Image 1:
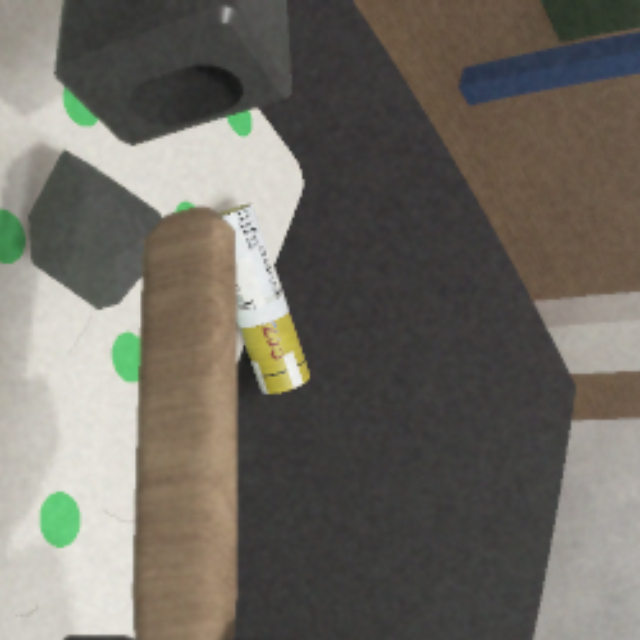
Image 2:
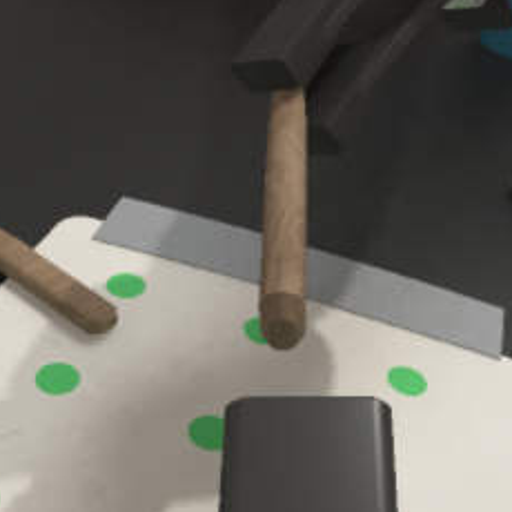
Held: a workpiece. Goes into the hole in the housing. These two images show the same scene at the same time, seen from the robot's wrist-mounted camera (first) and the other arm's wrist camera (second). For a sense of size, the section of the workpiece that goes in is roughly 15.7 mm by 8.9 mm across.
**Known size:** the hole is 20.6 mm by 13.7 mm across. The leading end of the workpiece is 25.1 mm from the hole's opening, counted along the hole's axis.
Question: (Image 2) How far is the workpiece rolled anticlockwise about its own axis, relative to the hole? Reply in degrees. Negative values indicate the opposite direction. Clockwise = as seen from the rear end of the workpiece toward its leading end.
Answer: 0

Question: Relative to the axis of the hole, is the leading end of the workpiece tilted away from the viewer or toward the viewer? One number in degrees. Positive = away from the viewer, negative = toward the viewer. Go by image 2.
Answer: 0

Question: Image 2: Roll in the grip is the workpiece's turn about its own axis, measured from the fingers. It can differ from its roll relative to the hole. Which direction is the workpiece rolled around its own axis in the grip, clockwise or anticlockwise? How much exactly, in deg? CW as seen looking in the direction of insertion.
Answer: Anticlockwise, 28 degrees
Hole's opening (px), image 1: (185, 96)
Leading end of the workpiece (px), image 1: (189, 218)
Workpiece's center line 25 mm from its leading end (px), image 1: (187, 353)
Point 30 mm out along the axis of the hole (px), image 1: (183, 236)
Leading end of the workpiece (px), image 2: (282, 335)
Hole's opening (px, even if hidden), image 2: (291, 447)
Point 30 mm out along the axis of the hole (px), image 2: (293, 315)
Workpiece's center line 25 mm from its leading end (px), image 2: (284, 244)
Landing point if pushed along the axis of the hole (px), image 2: (279, 447)
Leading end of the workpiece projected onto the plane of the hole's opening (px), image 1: (190, 102)
